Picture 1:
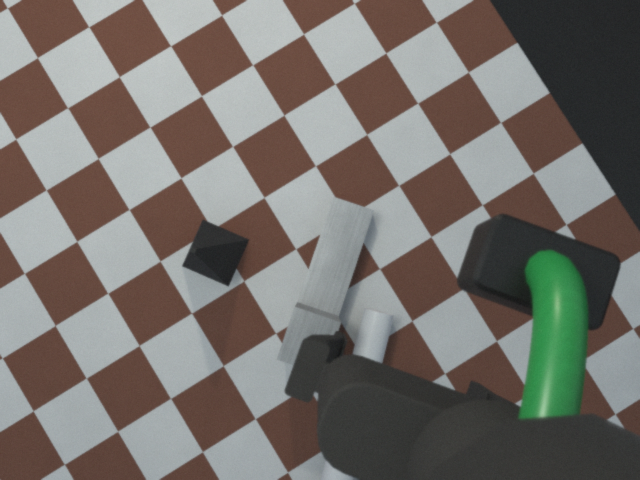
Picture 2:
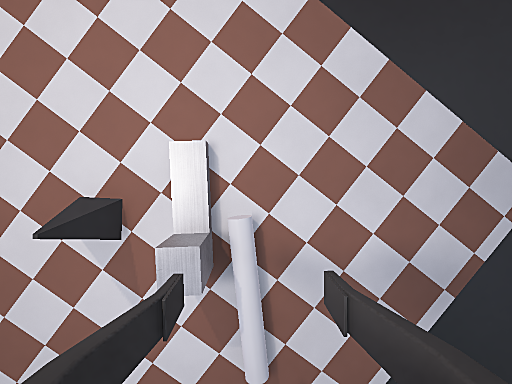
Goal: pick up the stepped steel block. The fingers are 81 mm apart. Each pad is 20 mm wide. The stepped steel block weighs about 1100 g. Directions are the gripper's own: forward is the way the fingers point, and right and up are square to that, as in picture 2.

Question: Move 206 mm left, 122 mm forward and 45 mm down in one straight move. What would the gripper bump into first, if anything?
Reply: The stepped steel block

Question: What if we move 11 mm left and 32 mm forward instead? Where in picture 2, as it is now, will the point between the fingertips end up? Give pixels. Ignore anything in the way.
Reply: [237, 268]
